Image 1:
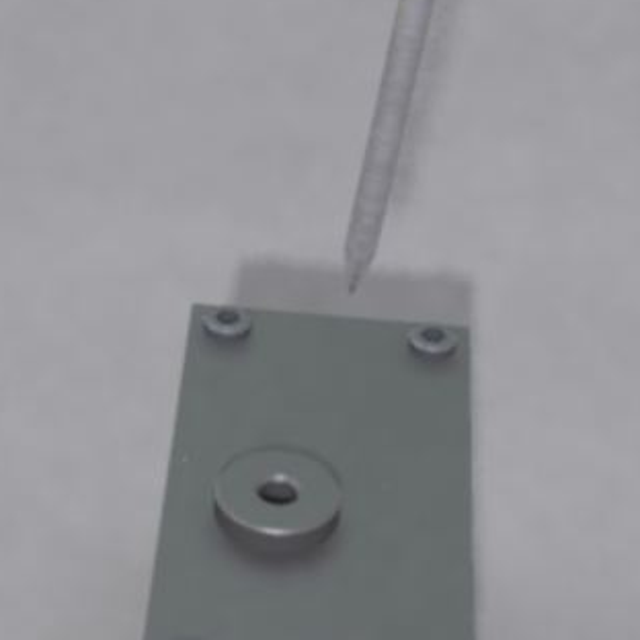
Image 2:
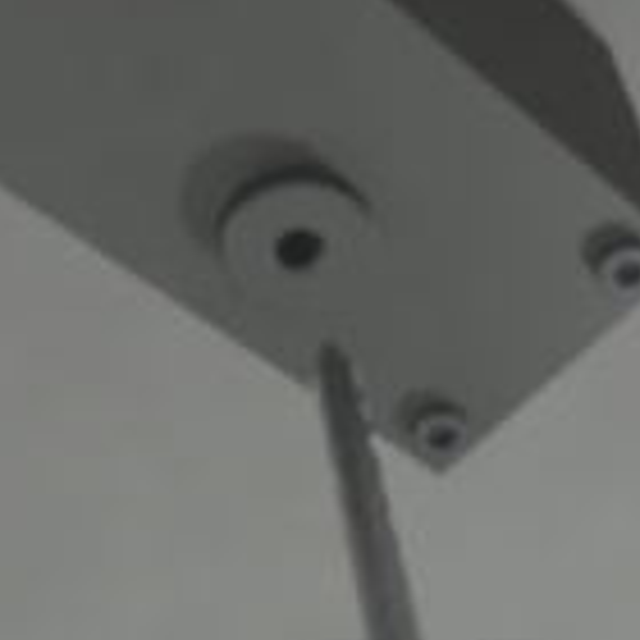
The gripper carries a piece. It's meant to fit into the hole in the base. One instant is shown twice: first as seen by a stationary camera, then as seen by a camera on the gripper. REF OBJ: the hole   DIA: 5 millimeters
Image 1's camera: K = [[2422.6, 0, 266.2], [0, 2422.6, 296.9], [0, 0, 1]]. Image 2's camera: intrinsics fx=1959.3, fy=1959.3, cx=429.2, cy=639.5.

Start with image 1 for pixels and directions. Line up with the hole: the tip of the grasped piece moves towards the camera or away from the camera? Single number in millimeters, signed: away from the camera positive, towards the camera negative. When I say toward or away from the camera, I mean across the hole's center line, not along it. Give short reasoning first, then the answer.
Image 1: tip at (350, 293), hole at (278, 489)
Image 2: tip at (327, 342), hole at (298, 252)
Let g be the gap along the axis, d the offset away from image 1's camera, and s the offset to the right in image 1
s ≈ 6.7 mm
In image 1 it looks 24.9 mm out along the axis: 0.77 g + 0.64 d - 0.01 s = 24.9
In image 2 it looks 8.3 mm out along the axis: 0.57 g - 0.63 d - 0.52 s = 8.3
Solving: g = 27.4 mm, d = 6.1 mm
Answer: -6.1
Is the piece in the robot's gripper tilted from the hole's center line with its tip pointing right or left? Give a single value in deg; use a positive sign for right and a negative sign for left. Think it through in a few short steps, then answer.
Tip at (350, 293)
30 mm back along its center line: (399, 77)
If it were straight, that would be at (371, 84)
The difference has a component of 27.0 px right
At about 8.55 px/mm, that's 27.0 / 8.55 = 3.2 mm
Its back end leans asin(3.2 / 30) = 6° that way, so its tip points left
Answer: -6
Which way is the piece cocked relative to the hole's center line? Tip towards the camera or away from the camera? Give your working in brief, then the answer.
Tip at (350, 293)
30 mm back along its center line: (399, 77)
If it were straight, that would be at (371, 84)
The difference has a component of 11.7 px away from the camera
At about 4.32 px/mm, that's 11.7 / 4.32 = 2.7 mm
Its back end leans asin(2.7 / 30) = 5° that way, so its tip points towards the camera
Answer: Towards
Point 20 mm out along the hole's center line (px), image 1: (289, 365)
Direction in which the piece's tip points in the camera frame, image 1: [-0.17, 0.85, 0.50]
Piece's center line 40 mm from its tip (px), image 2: (386, 604)
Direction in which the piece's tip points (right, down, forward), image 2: [-0.15, -0.61, 0.78]
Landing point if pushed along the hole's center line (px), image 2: (298, 176)
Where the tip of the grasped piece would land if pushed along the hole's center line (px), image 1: (332, 464)
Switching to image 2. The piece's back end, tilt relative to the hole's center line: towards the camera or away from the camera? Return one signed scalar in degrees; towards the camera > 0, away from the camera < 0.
+8
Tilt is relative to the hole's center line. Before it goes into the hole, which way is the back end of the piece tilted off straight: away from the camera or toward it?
The back end is tilted 8° toward the camera.
